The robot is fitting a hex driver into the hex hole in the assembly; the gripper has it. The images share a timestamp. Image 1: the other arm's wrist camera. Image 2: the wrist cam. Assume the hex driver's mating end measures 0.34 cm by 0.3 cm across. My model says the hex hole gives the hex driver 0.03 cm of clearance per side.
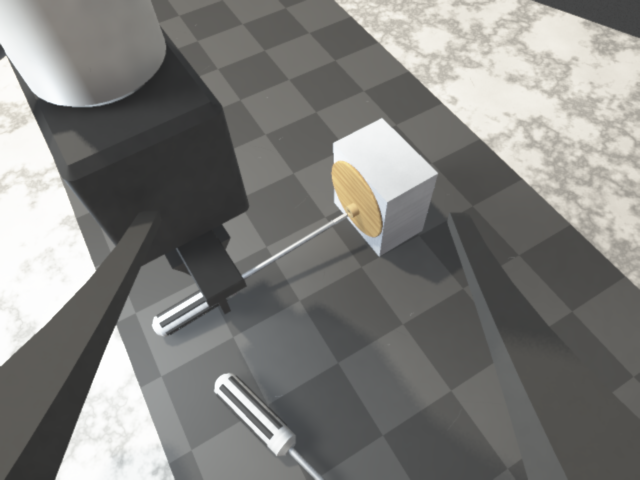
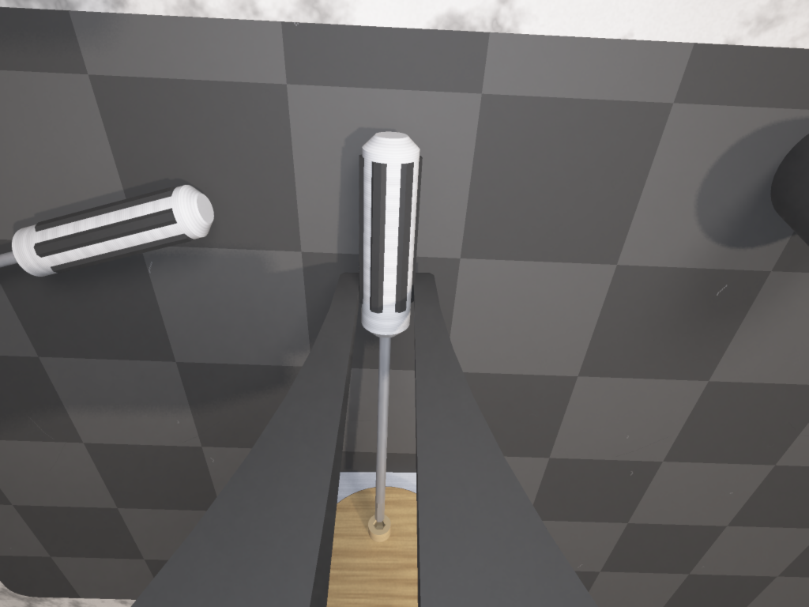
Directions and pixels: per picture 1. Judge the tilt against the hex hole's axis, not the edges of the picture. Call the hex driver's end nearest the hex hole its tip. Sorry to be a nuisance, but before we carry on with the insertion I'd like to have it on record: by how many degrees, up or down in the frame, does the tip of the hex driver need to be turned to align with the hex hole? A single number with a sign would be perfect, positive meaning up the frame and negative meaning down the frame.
-2°
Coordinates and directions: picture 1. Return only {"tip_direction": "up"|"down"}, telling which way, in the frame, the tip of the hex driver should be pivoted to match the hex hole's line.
{"tip_direction": "down"}
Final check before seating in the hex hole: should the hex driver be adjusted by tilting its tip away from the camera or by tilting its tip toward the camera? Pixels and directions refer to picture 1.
It should be adjusted by tilting its tip 8° away from the camera.
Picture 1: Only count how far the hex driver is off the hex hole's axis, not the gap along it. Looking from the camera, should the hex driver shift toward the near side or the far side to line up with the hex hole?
Near side
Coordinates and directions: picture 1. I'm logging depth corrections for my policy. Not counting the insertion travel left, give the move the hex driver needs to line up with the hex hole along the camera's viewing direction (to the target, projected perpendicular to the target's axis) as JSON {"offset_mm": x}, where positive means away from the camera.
{"offset_mm": -1}
